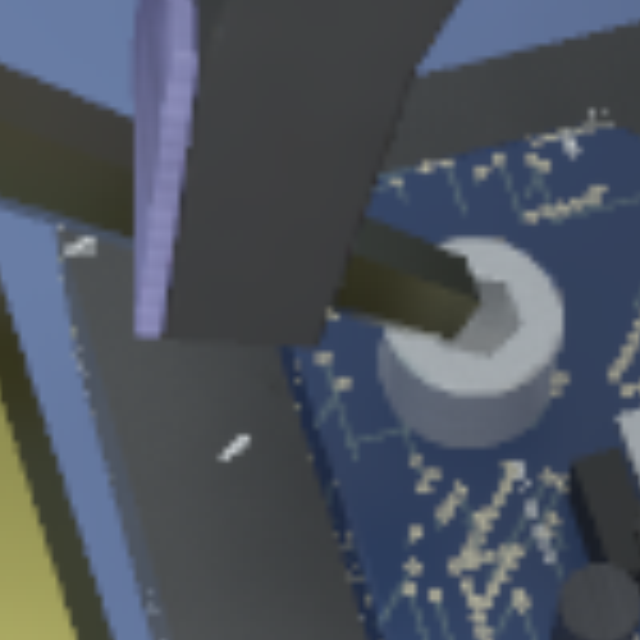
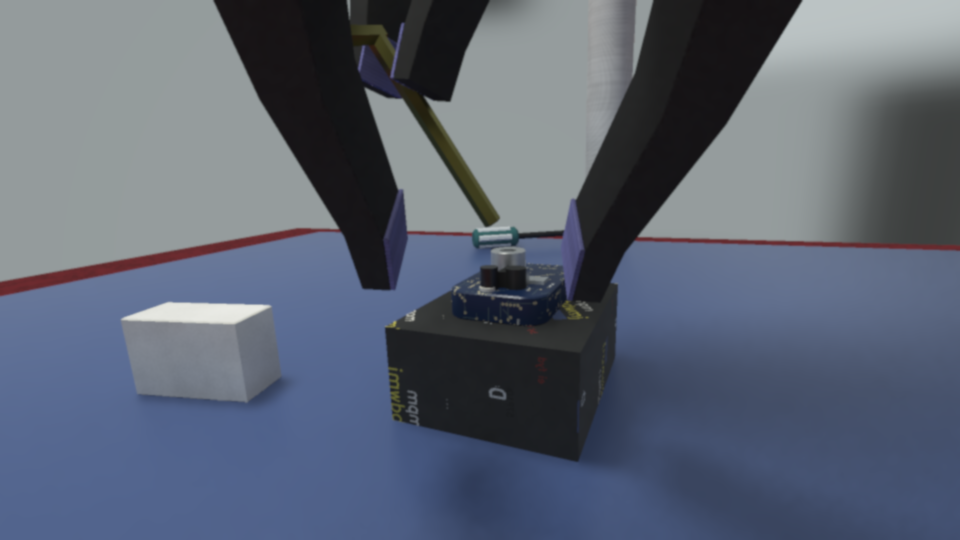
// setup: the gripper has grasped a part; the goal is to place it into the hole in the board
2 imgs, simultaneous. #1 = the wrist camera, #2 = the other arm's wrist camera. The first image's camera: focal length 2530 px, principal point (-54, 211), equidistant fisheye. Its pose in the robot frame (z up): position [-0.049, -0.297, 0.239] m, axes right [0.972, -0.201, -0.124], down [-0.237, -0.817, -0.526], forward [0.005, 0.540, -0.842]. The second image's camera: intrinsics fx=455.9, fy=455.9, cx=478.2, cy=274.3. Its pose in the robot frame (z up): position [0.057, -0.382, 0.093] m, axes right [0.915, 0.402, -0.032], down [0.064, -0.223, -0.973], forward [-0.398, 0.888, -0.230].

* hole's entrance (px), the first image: (474, 312)
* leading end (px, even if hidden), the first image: (438, 297)
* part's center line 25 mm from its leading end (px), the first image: (318, 253)
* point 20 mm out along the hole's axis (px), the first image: (488, 181)
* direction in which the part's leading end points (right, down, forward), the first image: [0.50, 0.15, 0.85]
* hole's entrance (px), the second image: (508, 249)
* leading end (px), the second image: (493, 223)
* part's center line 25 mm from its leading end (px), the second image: (460, 171)
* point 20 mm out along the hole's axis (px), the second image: (507, 202)
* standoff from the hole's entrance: 11.7 mm
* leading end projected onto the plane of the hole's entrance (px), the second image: (493, 251)
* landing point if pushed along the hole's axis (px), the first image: (432, 369)
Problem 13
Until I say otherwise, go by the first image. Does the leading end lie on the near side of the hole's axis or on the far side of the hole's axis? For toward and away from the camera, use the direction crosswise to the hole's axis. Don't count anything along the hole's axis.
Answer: near side
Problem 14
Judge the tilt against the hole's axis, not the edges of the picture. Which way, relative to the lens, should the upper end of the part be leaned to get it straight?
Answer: Away from the lens
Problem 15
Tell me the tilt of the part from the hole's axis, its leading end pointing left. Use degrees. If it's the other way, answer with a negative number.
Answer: -19
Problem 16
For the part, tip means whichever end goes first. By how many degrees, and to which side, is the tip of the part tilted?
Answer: 19° to the right
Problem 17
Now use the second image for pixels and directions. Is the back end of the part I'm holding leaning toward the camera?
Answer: Yes.
